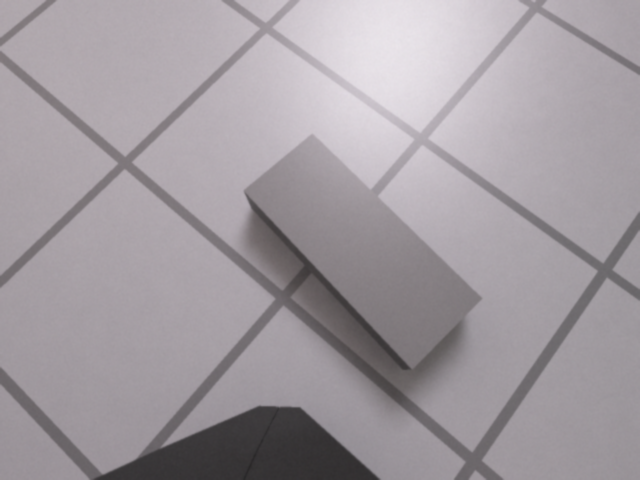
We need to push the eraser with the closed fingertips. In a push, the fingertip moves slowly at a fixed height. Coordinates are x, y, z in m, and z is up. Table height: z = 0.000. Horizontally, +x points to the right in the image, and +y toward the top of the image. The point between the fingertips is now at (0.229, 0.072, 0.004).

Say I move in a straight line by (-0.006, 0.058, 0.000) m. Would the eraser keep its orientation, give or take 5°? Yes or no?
No
